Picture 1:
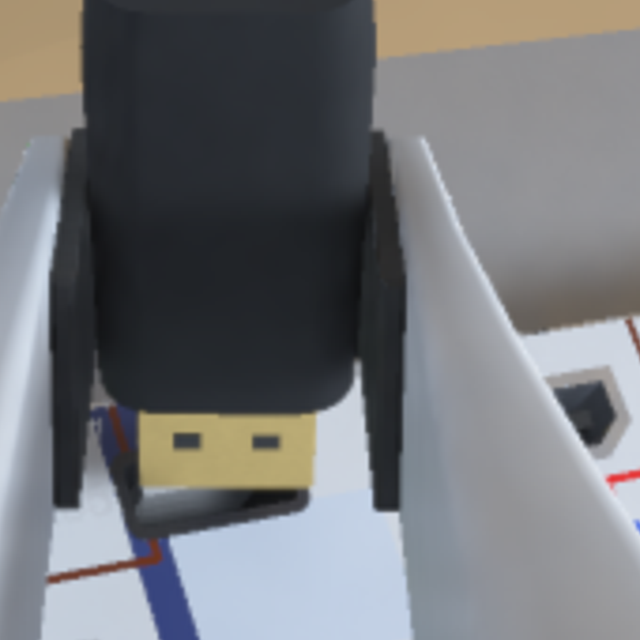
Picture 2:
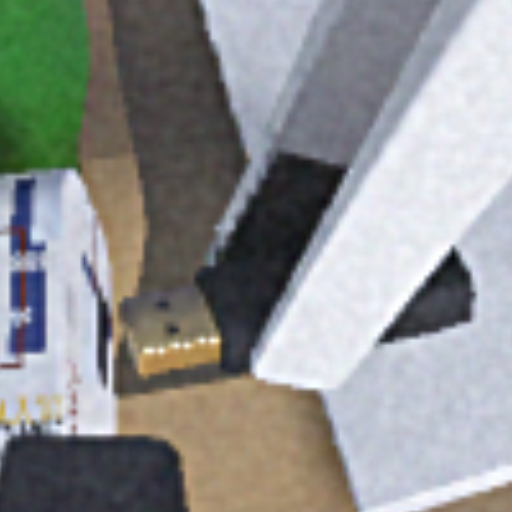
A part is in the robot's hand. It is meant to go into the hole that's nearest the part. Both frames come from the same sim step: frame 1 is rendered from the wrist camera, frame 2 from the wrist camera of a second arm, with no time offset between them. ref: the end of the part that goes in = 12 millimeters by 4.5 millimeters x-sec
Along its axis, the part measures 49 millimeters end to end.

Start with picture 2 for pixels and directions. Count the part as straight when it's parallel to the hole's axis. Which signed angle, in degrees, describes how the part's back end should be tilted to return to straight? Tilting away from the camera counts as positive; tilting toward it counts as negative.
-19°

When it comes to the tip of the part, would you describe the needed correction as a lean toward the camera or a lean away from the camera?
Away

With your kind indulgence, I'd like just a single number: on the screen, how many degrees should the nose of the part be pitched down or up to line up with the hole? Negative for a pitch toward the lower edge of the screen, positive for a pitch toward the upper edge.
+5°

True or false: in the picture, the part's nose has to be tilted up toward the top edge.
True
